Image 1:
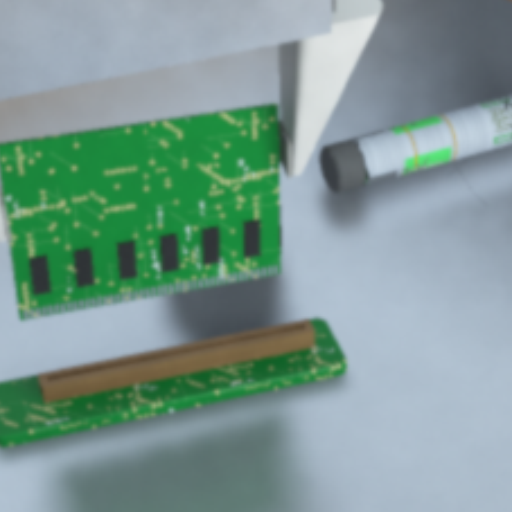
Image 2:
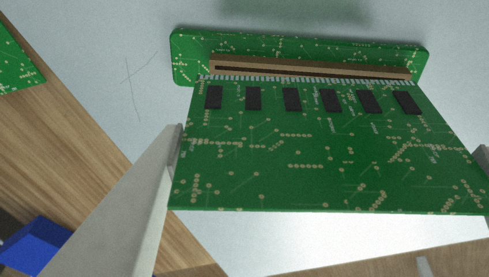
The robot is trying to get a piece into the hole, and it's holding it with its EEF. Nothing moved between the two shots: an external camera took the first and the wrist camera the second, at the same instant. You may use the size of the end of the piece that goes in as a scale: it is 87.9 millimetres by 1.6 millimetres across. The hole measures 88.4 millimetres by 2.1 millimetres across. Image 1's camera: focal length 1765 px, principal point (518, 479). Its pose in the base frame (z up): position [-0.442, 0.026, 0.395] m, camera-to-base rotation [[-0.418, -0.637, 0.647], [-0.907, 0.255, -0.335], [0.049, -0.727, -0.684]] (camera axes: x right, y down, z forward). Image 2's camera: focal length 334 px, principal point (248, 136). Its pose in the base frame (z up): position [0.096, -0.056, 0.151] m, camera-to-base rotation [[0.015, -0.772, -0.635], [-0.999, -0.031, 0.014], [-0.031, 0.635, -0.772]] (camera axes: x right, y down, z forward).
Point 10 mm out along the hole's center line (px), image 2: (312, 85)
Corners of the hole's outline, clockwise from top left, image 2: (218, 65), (401, 78), (400, 82), (218, 69)
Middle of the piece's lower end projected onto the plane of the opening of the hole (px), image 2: (302, 57)
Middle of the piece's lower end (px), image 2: (306, 79)
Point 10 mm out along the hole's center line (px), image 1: (176, 328)
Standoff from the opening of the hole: 1.93 cm
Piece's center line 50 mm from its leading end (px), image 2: (330, 166)
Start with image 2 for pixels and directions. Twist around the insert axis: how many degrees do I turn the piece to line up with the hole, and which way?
2°, clockwise
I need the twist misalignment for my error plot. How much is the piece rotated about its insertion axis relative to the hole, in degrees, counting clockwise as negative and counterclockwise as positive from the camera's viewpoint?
2°
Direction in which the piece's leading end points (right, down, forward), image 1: [-0.08, 0.73, 0.67]
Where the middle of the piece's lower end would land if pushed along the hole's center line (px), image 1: (158, 340)
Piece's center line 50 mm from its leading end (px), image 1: (144, 168)
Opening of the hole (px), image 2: (310, 74)
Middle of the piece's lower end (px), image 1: (153, 295)
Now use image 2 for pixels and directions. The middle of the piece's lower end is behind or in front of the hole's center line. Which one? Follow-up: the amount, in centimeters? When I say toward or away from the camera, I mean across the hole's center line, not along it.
In front, 0.93 cm
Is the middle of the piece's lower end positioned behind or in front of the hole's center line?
In front
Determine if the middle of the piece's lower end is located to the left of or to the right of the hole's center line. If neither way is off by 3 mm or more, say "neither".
neither
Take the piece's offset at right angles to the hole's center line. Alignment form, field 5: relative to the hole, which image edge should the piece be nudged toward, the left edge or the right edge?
Right edge
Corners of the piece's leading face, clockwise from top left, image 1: (25, 317), (273, 272), (274, 275), (26, 320)
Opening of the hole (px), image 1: (178, 352)
